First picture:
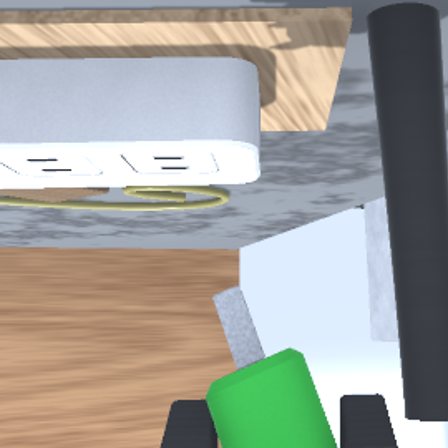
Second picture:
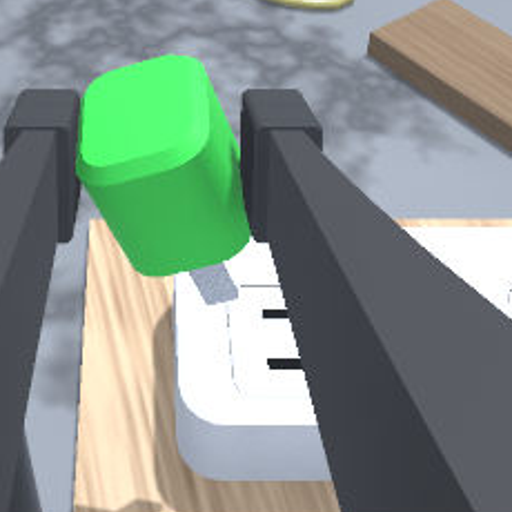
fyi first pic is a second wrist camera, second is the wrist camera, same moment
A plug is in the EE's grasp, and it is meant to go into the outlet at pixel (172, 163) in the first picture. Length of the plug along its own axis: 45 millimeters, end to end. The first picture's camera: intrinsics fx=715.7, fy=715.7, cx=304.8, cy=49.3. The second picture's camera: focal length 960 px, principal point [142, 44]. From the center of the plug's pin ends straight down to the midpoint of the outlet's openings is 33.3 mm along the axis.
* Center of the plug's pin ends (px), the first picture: [227, 292]
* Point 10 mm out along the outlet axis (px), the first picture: [170, 201]
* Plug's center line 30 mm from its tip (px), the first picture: [273, 423]
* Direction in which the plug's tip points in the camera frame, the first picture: [-0.38, -0.86, 0.34]
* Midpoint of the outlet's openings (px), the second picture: [282, 338]
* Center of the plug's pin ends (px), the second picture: [221, 272]
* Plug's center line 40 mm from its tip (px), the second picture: [147, 129]
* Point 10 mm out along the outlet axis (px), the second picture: [286, 309]
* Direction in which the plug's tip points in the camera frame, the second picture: [0.35, 0.73, 0.59]
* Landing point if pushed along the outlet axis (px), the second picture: [213, 375]
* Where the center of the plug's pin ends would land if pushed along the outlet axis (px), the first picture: [228, 154]
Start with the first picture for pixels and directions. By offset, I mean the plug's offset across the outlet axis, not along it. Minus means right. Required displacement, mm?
14.5 mm
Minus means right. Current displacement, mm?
-14.5 mm
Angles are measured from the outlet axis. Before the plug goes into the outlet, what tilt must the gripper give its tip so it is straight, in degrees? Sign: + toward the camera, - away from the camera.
+4°
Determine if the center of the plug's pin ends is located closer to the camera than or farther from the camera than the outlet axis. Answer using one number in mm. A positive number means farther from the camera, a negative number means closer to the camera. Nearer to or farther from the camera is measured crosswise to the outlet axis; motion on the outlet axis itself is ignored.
-10.8
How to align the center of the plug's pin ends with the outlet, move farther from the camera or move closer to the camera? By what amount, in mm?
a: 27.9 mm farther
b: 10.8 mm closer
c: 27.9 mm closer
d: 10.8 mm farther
d
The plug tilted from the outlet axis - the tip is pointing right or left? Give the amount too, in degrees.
Left, 20°
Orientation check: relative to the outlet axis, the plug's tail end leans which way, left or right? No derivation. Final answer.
Right
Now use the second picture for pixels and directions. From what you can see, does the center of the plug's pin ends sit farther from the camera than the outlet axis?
No
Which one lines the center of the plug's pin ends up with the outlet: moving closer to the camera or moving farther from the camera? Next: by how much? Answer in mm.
Farther, 11.9 mm
